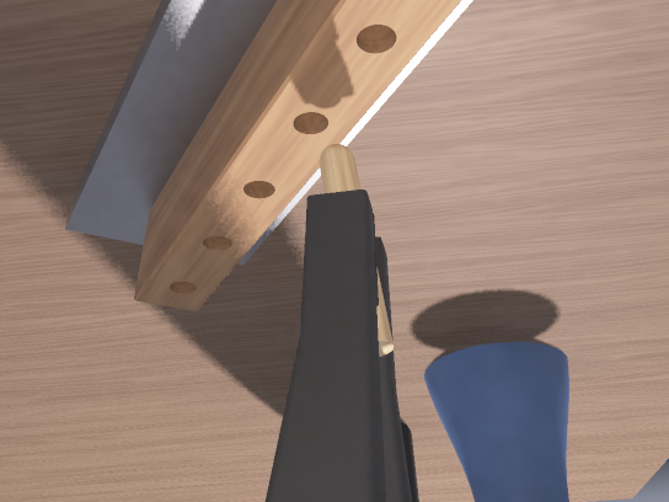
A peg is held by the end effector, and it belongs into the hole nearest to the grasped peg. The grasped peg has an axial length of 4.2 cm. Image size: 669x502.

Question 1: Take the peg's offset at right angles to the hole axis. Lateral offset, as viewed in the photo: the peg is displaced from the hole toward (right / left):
Right

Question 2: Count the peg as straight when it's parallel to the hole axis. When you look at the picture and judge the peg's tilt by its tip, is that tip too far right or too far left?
The tip is too far left.

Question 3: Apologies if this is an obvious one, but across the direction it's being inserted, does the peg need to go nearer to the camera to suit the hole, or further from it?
further

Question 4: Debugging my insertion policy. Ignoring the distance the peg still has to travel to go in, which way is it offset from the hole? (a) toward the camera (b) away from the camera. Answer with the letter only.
a

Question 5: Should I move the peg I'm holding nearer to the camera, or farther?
I should move it farther.
